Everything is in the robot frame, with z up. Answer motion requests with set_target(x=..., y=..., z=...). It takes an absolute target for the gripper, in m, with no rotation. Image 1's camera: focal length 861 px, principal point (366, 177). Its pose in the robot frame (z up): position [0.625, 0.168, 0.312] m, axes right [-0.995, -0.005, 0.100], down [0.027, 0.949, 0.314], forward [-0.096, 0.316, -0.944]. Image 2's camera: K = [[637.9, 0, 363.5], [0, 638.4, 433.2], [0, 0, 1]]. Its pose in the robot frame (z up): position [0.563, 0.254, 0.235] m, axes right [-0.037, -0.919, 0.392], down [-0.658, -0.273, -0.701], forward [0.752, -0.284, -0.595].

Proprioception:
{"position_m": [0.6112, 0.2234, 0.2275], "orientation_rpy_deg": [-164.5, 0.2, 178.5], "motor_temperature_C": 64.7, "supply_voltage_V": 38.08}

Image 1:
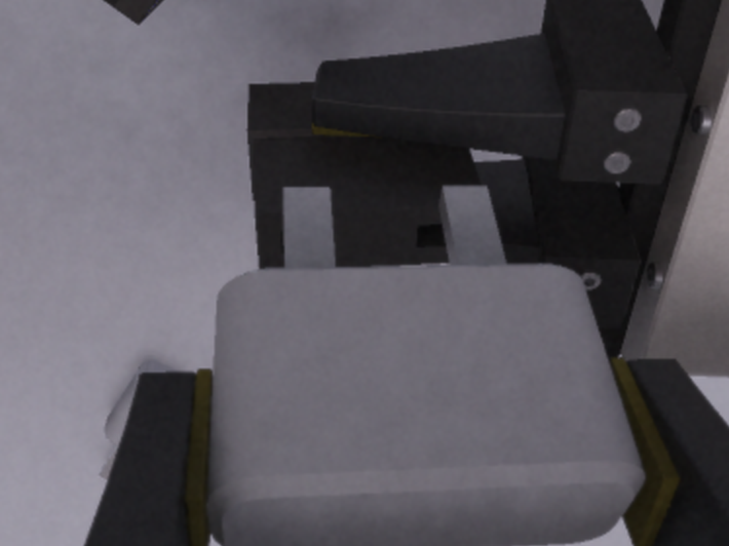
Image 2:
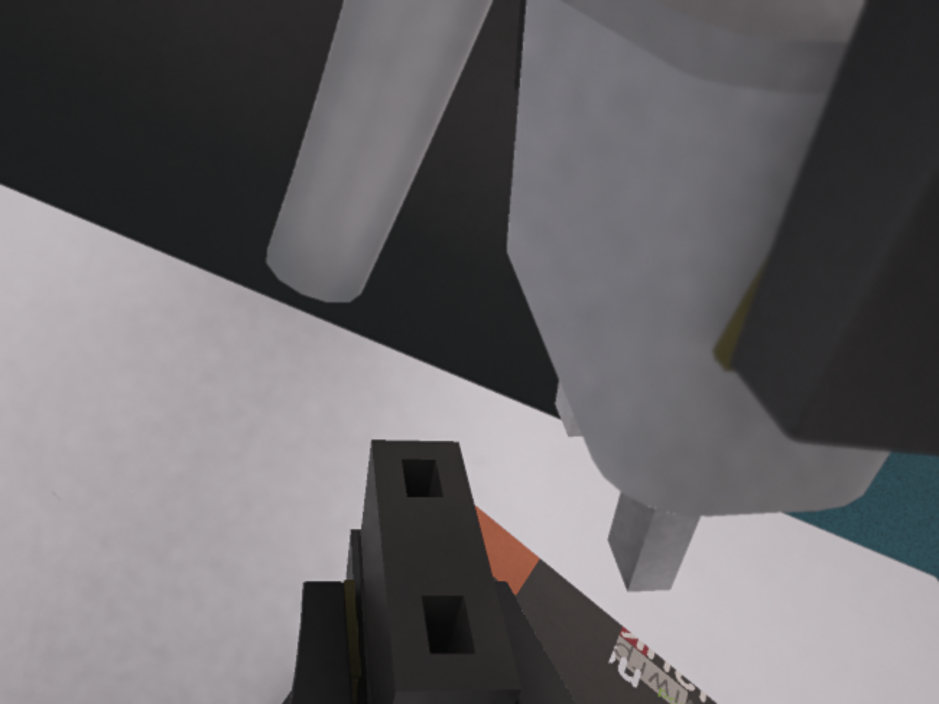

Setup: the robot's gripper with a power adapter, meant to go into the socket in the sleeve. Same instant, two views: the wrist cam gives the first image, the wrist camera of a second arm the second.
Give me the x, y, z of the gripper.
[0.6112, 0.2234, 0.2275]
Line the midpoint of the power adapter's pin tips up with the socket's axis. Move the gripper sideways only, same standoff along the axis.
set_target(x=0.6114, y=0.2399, z=0.2219)
